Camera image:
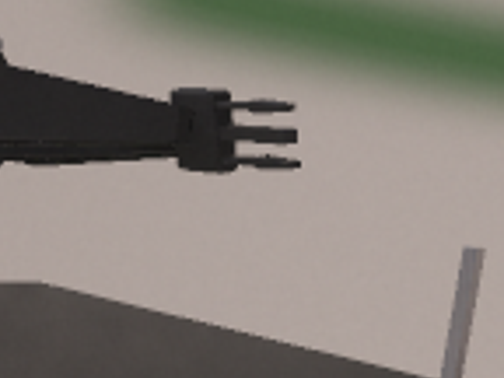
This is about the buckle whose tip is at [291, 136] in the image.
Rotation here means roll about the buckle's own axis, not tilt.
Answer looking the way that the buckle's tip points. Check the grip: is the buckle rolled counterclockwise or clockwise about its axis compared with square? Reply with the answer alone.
clockwise
